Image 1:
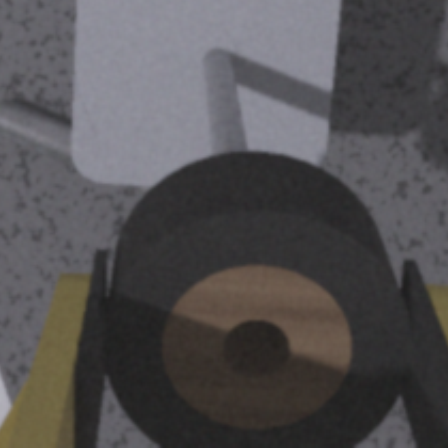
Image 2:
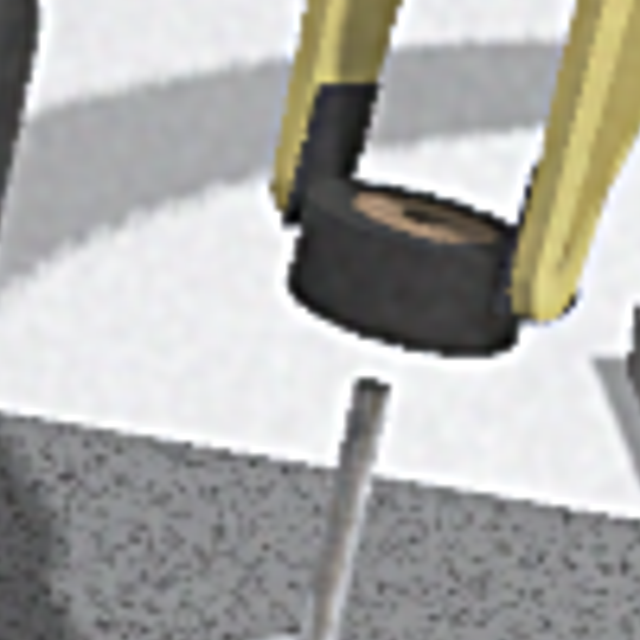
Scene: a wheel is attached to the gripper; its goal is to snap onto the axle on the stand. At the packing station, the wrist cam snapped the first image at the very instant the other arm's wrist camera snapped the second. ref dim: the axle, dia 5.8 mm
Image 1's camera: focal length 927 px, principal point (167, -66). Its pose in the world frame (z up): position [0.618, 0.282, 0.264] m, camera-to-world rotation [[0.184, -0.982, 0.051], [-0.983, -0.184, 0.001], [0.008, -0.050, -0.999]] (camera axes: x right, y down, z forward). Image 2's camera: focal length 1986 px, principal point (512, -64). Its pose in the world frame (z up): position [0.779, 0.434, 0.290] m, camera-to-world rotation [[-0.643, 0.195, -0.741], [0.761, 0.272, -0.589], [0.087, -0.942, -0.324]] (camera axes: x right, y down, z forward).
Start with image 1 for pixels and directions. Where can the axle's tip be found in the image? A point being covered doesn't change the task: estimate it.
(236, 196)
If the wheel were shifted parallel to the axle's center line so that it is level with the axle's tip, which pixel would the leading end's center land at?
(243, 235)
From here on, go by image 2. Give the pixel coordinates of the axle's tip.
(373, 385)
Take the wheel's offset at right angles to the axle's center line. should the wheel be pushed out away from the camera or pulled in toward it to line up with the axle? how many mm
pulled in toward the camera, 5.7 mm
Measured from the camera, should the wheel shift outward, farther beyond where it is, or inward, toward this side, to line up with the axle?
Inward
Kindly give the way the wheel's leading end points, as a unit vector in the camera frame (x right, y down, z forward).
[-0.26, 0.96, 0.08]
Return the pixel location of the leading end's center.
(400, 314)
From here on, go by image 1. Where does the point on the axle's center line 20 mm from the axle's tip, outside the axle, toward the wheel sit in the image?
(247, 276)
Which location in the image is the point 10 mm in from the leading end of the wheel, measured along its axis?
(253, 321)
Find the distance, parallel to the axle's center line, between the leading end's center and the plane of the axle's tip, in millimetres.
9.5 mm
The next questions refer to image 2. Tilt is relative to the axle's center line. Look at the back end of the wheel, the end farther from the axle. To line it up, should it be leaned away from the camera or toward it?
Toward it
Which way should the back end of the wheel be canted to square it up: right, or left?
It should be canted left.
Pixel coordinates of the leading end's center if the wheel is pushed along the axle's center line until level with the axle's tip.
(387, 374)
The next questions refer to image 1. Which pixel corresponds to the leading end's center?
(248, 272)
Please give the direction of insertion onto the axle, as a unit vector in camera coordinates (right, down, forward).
[0.01, -0.20, 0.98]
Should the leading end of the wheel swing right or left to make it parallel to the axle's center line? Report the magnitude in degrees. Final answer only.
left, 2°
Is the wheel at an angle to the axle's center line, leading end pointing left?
no
